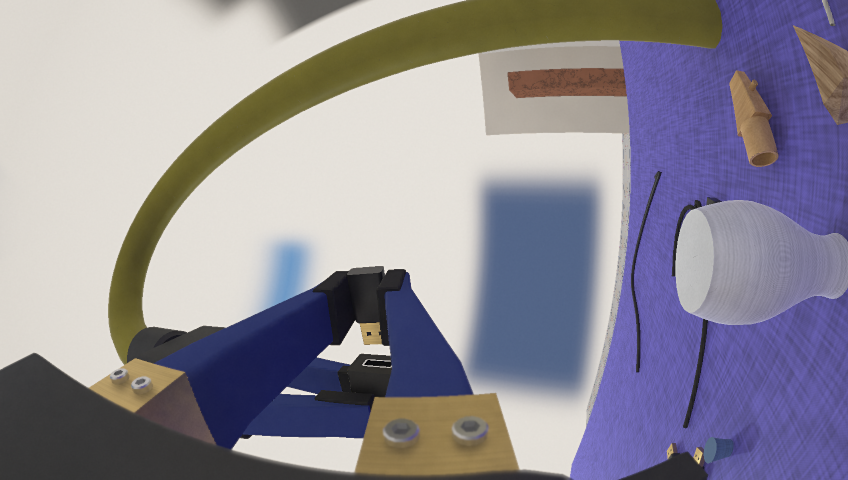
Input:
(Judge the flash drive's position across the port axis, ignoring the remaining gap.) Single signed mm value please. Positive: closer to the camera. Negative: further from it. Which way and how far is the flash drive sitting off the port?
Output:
-2.4
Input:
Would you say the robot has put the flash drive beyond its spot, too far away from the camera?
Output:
Yes
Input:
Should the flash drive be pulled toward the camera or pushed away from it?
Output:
pulled
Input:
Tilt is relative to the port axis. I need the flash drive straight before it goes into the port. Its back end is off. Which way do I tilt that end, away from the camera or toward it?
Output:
Away from the camera.
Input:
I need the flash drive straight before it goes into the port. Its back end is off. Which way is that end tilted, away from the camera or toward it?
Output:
Toward the camera.
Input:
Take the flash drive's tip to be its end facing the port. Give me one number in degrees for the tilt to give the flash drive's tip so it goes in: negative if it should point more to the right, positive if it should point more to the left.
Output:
+3°
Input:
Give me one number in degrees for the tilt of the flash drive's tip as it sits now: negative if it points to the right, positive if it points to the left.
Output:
-3°
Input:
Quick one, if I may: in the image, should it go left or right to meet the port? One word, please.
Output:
left
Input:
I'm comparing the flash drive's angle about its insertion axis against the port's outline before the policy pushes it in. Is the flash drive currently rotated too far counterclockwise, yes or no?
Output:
Yes.
